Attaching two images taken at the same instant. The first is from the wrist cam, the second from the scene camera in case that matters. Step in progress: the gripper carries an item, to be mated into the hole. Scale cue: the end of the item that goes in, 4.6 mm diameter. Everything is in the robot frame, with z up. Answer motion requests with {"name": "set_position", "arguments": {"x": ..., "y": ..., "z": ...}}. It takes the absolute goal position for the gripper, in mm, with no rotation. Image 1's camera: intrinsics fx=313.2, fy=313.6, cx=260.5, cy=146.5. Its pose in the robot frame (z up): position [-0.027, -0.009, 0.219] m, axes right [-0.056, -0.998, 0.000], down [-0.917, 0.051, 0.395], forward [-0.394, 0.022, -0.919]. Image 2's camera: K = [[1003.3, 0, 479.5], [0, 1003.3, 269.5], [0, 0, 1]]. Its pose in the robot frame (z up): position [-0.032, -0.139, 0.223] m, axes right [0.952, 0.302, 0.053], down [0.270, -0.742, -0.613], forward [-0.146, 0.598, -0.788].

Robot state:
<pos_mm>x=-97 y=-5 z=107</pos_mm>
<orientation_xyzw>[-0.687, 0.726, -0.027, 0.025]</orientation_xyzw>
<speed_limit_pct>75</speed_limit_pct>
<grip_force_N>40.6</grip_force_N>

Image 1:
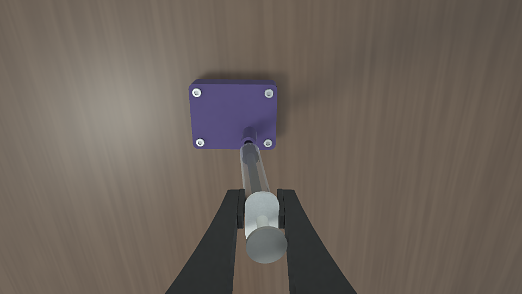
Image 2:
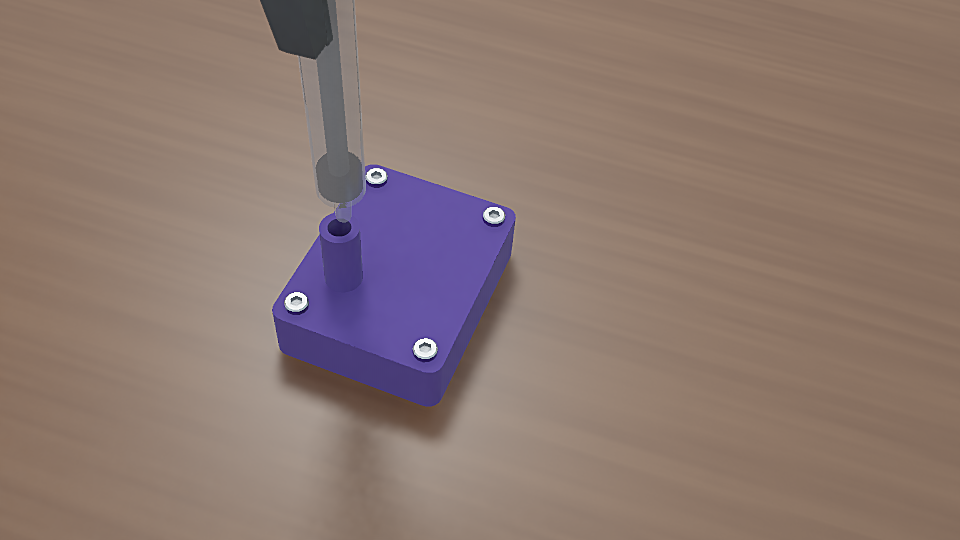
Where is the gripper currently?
x=-97 y=-5 z=107
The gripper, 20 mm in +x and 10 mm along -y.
{"name": "set_position", "arguments": {"x": -77, "y": -15, "z": 107}}
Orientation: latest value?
[-0.687, 0.726, -0.027, 0.025]
